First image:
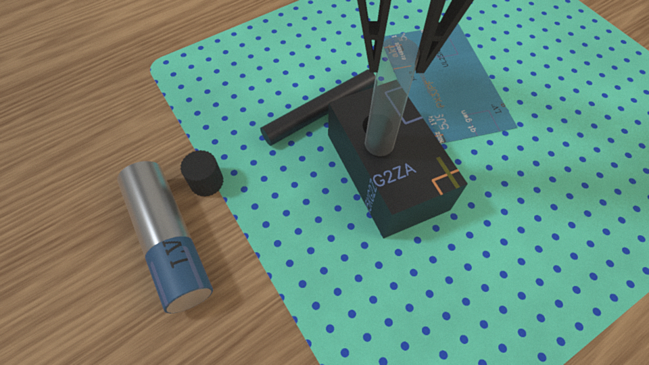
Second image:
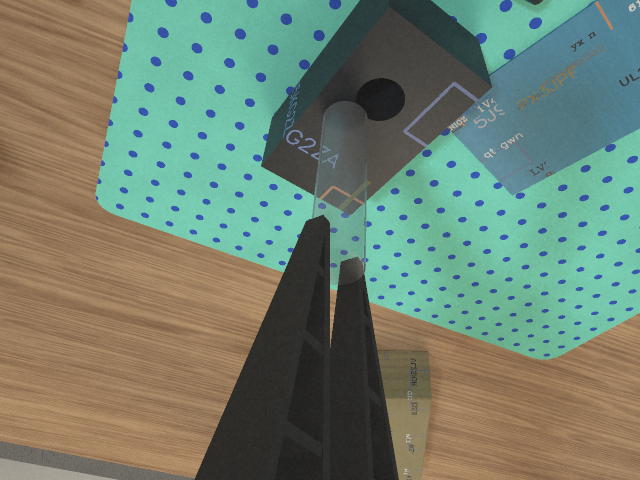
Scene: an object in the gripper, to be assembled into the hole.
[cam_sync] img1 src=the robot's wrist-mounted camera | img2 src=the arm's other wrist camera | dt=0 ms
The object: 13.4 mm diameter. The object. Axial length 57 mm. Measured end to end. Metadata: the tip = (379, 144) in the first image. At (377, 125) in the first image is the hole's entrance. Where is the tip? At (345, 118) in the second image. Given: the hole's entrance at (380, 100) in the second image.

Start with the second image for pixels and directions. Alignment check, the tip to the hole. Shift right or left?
right
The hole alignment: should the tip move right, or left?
right
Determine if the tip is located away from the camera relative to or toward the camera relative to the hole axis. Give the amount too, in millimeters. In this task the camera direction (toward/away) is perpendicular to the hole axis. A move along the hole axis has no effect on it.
away, 6 mm
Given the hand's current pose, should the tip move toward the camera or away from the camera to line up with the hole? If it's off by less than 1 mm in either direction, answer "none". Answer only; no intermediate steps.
toward
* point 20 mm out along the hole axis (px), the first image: (383, 98)
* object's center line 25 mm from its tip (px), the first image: (386, 110)
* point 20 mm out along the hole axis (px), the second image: (381, 142)
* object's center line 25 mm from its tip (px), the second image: (342, 172)
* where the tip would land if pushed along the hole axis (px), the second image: (345, 116)
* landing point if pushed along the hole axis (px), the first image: (378, 146)
